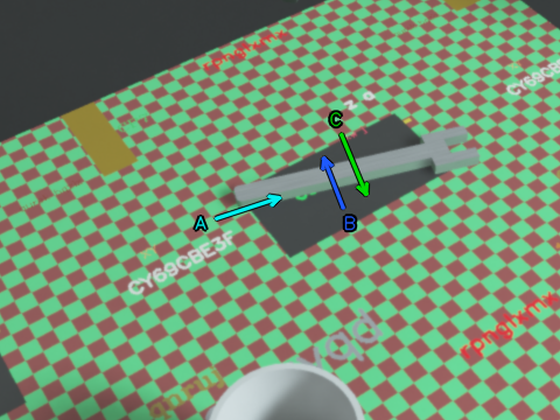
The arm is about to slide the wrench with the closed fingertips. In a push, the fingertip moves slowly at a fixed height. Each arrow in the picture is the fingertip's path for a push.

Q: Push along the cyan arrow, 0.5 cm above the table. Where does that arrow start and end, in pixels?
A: From (216, 218) to (279, 197)

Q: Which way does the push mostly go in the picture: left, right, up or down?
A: right

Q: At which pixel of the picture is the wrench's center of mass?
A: (367, 168)

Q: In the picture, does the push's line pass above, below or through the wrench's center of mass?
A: Through it

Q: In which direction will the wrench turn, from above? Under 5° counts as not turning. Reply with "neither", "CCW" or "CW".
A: neither
